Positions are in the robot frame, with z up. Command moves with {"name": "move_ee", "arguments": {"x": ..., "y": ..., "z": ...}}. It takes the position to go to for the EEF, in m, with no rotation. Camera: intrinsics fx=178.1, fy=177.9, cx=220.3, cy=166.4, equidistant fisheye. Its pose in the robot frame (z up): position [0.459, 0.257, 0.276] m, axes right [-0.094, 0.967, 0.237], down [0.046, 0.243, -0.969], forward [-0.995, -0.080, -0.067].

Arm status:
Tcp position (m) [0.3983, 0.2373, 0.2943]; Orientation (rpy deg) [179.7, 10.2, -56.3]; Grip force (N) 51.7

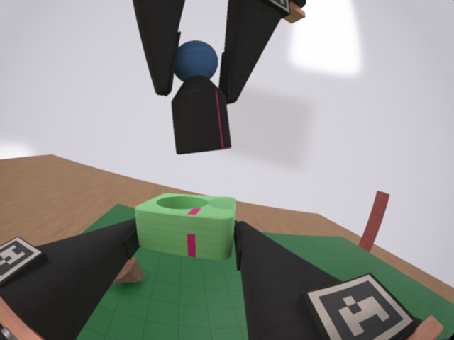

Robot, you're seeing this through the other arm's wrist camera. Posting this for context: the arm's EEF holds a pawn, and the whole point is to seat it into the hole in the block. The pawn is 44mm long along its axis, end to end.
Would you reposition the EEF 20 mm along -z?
{"name": "move_ee", "arguments": {"x": 0.3983, "y": 0.2373, "z": 0.2743}}
